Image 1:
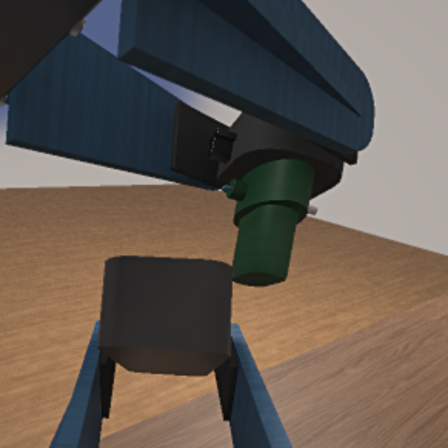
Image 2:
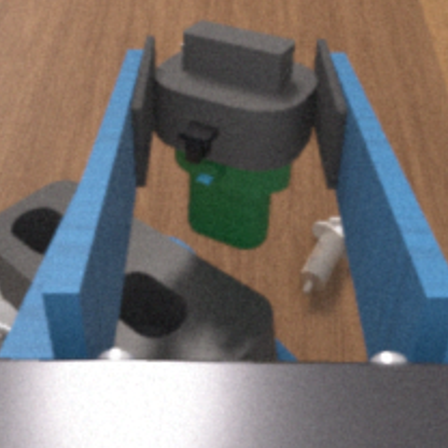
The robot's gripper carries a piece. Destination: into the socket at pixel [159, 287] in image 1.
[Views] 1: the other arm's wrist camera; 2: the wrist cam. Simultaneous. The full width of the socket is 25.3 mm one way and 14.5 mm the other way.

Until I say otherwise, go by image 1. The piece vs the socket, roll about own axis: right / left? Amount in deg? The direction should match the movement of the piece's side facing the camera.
Right, 16°
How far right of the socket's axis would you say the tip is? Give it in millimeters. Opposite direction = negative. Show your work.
Tip at x=256, y=280, socket at x=159, y=287
Gap along the axis ≈ 3.4 mm
Pushed straight in, it lands at x=256, y=291
Its miss has a component of 96.6 px right
Scale that way ≈ 3.28 px/mm
Offset = 96.6 / 3.28 = 29.5 mm
So: 29.5
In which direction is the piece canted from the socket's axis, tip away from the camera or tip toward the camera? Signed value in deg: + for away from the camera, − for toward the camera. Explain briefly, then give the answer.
Tip at x=256, y=280
30 mm back along its center line: x=273, y=185
If it were straight, that would be at x=259, y=188
The difference has a component of 3.7 px toward the camera
At about 1.61 px/mm, that's 3.7 / 1.61 = 2.3 mm
Its tail end leans asin(2.3 / 30) = 4° that way, so its tip points away from the camera
So: 4
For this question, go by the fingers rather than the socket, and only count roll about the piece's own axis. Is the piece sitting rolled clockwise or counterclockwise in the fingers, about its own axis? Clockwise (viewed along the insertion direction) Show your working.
Across its tip, its midline runs from x=238, y=275 to x=274, y=284
Square in the fingers, that would run from x=244, y=274 to x=268, y=285
So it's rolled about 27° clockwise
So: Clockwise
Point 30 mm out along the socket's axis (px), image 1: x=165, y=197
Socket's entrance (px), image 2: x=144, y=302
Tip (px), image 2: x=226, y=229
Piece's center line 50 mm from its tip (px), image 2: x=237, y=62
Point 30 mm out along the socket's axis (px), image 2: x=123, y=206
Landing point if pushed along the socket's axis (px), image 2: x=228, y=238
